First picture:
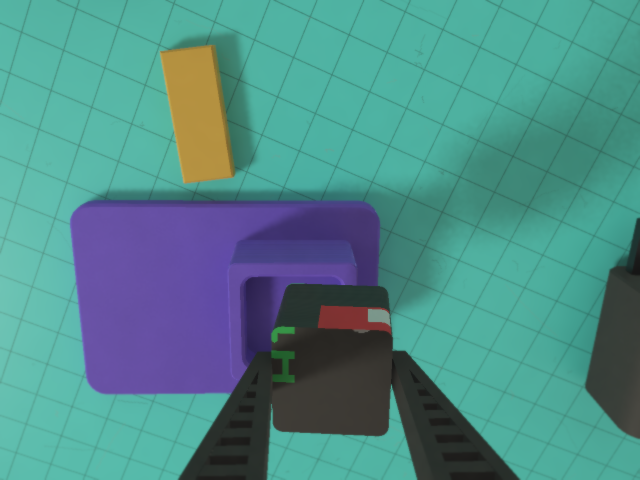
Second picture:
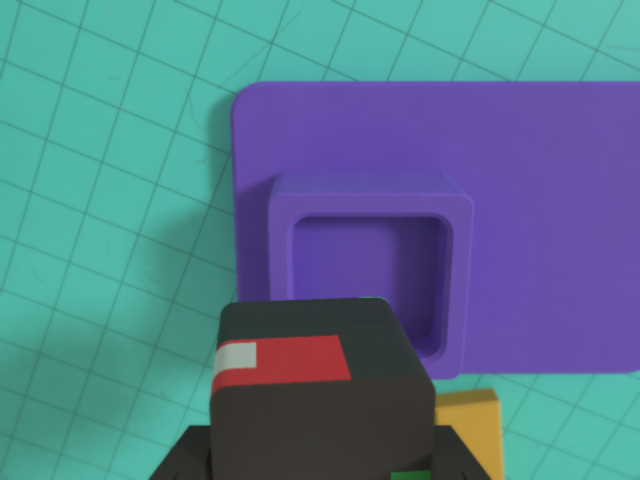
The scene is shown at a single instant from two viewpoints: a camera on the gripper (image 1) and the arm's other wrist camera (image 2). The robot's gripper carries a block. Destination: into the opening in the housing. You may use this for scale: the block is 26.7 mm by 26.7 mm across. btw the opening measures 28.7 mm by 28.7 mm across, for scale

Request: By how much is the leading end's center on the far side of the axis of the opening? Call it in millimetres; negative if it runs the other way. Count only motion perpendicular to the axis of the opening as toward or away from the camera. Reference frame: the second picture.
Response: 5.8
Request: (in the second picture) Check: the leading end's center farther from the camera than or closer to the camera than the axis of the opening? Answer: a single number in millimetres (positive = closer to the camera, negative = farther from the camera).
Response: -5.8
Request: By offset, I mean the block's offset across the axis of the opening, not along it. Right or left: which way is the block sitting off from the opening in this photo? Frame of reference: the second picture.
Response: left
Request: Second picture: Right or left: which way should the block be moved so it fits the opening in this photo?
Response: right
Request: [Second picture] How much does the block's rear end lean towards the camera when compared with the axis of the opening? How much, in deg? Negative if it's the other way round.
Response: 0
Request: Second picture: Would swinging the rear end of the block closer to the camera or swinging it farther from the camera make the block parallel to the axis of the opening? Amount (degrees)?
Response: 0°
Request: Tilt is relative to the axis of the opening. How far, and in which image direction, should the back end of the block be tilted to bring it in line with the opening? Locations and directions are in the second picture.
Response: 6° to the left
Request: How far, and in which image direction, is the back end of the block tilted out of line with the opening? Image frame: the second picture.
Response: 6° to the right
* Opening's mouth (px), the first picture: [292, 323]
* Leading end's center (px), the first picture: [335, 332]
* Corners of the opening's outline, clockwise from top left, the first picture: [242, 277], [342, 277], [340, 366], [245, 367]
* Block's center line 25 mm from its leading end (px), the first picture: [331, 380]
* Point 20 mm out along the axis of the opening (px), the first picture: [292, 354]
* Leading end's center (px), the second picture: [306, 377]
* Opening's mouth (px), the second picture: [368, 291]
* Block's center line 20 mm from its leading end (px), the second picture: [319, 450]
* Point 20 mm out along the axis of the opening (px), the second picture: [377, 337]
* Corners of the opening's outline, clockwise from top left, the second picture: [291, 217], [449, 217], [440, 360], [293, 360]
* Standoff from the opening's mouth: 20.5 mm
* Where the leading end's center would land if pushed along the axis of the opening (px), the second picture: [309, 324]
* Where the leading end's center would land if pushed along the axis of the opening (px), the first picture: [331, 302]
